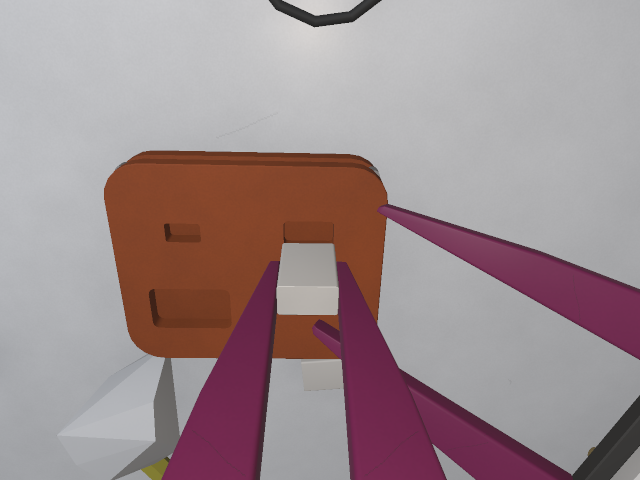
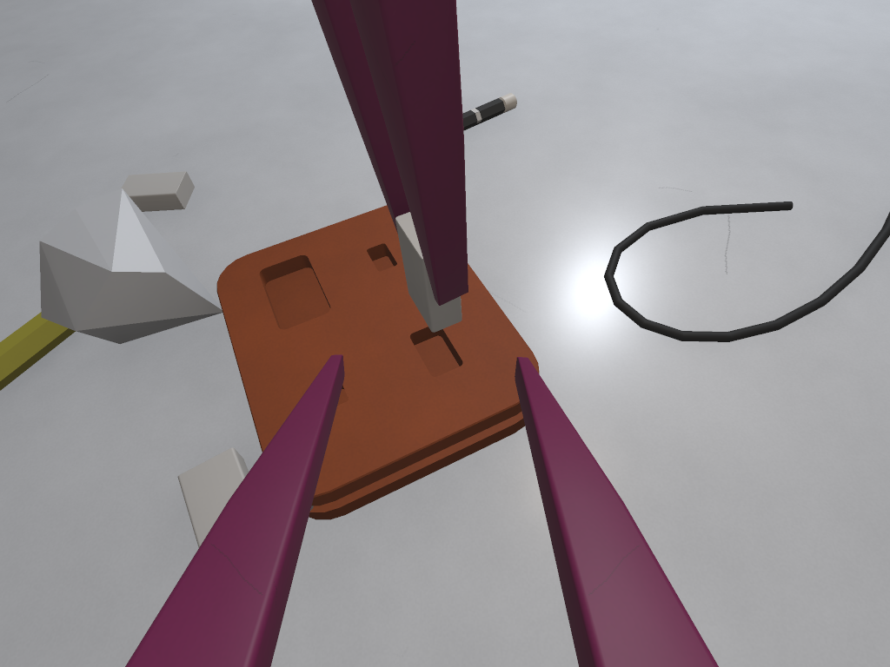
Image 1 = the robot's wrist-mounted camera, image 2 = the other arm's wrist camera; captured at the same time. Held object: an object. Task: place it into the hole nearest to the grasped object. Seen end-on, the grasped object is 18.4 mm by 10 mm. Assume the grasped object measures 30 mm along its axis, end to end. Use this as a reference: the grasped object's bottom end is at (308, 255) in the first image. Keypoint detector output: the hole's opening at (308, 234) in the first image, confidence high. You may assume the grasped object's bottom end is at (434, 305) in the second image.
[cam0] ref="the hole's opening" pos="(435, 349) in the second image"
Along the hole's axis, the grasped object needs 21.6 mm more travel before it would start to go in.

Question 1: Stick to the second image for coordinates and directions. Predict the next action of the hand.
Move the object 1.4 mm to the left and 0.5 mm toward the viewer. Then guide it straight in.
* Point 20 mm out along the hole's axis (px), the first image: (308, 257)
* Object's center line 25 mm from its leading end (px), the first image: (307, 292)
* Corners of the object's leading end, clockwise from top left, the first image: (282, 242), (334, 243), (333, 268), (282, 268)
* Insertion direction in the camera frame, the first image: [-0.02, -0.42, 0.91]
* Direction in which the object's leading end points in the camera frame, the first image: [-0.02, -0.42, 0.91]
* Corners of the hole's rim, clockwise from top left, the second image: (408, 334), (438, 322), (464, 364), (432, 378)
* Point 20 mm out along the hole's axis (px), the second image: (430, 311)
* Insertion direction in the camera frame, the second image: [0.06, 0.60, 0.80]
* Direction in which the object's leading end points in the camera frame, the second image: [0.06, 0.60, 0.80]
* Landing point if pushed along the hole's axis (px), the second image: (439, 347)
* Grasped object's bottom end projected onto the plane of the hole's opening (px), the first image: (308, 231)
